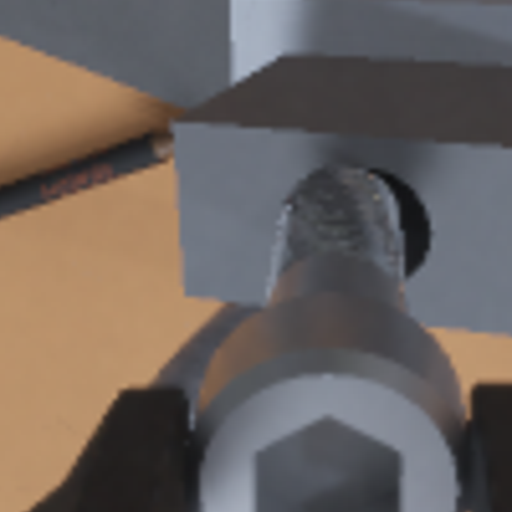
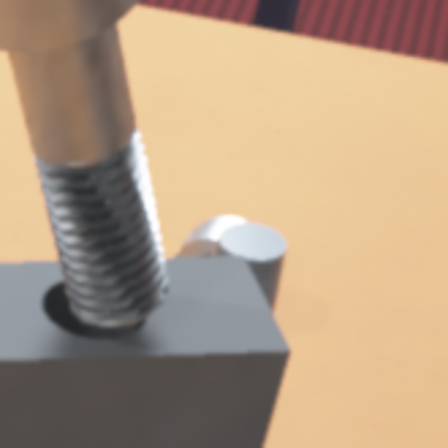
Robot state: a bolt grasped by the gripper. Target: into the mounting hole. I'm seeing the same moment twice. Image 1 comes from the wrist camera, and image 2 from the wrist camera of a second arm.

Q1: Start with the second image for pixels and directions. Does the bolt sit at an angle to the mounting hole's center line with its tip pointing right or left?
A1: right

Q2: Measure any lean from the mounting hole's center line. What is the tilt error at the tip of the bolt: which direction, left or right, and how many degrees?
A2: Right, 17°

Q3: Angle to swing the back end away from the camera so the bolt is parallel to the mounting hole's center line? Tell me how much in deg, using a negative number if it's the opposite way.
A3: 7

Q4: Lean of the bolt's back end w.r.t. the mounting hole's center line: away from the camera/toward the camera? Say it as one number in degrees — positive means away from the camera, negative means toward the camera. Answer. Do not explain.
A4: -7

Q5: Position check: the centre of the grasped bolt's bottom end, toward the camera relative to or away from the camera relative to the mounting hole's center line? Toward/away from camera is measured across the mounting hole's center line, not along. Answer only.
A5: toward

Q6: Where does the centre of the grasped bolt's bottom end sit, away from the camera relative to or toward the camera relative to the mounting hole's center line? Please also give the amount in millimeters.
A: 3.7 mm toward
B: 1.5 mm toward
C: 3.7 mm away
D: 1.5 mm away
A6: B
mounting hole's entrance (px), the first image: (370, 228)
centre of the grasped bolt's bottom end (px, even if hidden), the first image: (339, 219)
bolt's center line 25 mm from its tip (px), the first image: (337, 277)
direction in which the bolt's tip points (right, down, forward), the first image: [0.00, -0.29, 0.96]
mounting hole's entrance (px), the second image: (94, 307)
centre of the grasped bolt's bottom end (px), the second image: (119, 296)
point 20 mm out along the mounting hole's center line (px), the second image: (108, 223)
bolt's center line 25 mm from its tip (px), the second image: (97, 196)
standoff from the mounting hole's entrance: 4.6 mm
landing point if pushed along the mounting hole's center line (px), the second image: (116, 315)
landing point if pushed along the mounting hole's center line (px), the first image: (348, 210)

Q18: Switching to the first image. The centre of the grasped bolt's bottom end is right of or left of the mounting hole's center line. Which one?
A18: left

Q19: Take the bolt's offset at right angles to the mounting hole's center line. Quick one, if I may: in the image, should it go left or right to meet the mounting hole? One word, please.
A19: right
